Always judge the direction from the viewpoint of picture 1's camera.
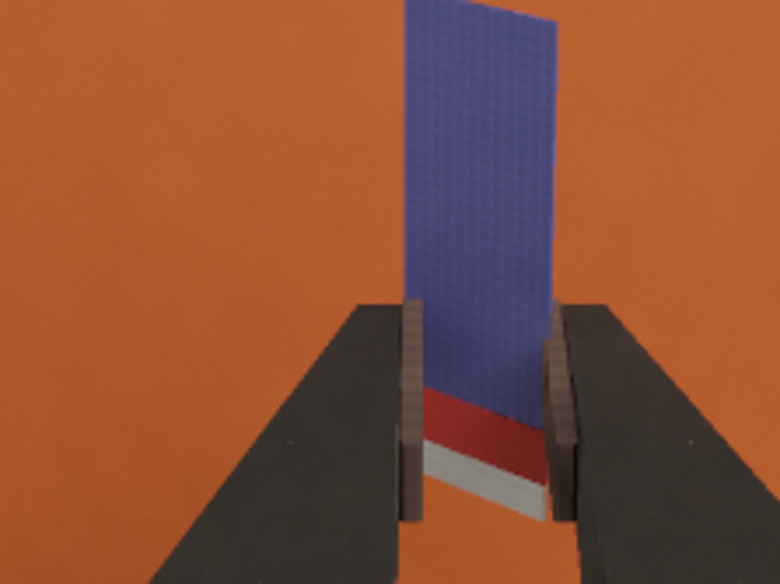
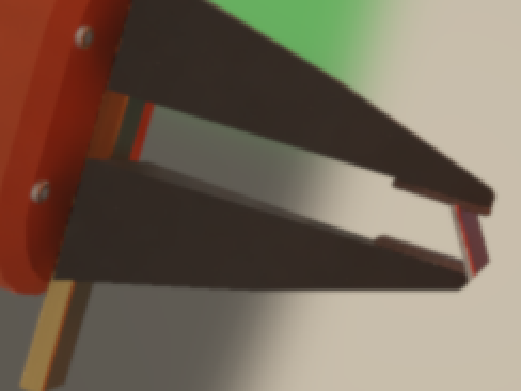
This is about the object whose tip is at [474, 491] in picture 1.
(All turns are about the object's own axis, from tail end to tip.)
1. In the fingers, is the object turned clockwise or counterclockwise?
Clockwise
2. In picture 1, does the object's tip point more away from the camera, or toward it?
Away
